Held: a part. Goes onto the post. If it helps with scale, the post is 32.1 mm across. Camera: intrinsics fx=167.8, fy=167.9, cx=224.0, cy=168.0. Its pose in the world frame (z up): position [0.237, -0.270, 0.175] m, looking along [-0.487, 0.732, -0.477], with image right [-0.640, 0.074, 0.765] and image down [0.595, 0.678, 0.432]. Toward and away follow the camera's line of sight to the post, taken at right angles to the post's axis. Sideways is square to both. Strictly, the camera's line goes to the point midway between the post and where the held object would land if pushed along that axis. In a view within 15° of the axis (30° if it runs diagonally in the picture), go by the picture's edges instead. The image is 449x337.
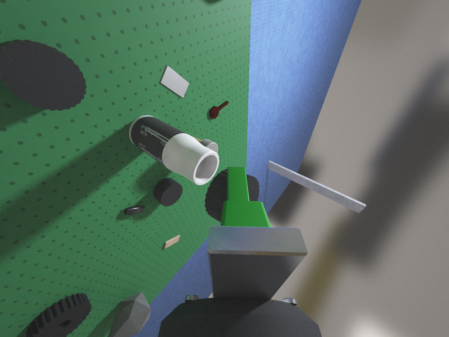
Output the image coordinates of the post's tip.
(207, 169)
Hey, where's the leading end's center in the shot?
(223, 193)
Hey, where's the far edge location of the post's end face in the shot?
(214, 174)
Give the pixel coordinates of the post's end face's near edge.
(198, 162)
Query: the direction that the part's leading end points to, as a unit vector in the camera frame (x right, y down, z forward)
[-0.76, -0.26, 0.60]
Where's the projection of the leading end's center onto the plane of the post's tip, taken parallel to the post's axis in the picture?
(197, 176)
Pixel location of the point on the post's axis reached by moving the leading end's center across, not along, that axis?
(232, 184)
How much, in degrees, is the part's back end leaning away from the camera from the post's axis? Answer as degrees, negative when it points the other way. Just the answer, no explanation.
-10
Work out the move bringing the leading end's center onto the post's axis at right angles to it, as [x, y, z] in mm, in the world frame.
[-11.0, 1.2, 0.0]
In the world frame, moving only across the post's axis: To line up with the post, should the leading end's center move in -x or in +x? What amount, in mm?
-x, 11.0 mm
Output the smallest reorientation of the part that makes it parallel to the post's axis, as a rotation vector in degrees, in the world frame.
[-12, 2, 0]
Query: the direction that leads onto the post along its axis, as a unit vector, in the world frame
[0.00, 0.00, -1.00]
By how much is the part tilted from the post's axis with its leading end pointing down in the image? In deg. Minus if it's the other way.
7
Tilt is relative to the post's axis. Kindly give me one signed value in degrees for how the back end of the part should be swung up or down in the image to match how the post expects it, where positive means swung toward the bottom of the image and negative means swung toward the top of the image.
+7°
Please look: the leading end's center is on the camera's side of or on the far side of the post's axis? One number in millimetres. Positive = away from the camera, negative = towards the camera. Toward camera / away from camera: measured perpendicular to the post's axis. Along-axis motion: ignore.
-6.2
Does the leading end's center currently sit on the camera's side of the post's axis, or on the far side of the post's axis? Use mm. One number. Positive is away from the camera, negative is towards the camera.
-6.2
